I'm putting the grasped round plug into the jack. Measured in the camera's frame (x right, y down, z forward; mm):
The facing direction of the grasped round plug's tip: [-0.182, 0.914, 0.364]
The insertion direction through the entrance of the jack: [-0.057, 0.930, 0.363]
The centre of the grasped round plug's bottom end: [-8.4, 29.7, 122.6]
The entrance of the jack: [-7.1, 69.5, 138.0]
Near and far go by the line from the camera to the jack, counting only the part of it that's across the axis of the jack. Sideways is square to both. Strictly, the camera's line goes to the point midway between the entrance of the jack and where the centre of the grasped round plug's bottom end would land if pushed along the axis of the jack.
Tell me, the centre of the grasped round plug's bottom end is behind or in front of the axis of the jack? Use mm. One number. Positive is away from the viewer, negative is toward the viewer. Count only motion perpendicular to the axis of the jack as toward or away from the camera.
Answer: +0.2
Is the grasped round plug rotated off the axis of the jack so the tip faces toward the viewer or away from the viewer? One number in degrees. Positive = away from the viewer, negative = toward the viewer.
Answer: +1
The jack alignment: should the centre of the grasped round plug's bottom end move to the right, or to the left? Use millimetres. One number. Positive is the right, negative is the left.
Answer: +3.8
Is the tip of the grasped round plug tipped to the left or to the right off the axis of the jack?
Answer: Left
